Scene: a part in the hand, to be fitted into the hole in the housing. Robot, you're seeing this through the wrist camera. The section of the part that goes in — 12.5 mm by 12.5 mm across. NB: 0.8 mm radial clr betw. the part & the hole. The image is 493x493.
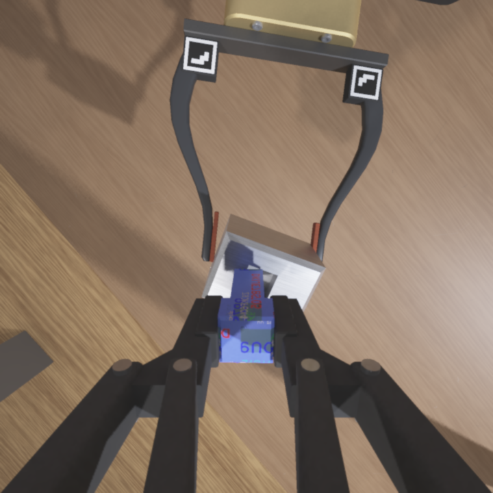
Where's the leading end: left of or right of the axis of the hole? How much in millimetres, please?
Left, 4 mm

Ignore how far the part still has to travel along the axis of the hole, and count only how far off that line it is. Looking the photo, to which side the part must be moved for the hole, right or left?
Right

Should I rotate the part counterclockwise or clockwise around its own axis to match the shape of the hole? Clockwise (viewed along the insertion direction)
Clockwise

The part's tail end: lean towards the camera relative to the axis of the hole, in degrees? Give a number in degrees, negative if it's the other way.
-1

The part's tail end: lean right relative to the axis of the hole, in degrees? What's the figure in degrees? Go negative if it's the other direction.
-1

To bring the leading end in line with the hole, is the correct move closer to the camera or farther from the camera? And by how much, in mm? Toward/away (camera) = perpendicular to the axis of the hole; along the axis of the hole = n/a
Farther, 2 mm

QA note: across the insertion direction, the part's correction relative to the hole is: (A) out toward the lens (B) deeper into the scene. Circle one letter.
B
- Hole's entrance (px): (257,283)
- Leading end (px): (248,281)
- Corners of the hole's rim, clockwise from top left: (248,265), (278,275), (266,301), (237,291)
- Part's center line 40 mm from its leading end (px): (246,335)
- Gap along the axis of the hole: 1 mm
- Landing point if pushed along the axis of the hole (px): (248,280)
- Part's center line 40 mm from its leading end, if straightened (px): (249,334)
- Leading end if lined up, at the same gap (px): (257,284)
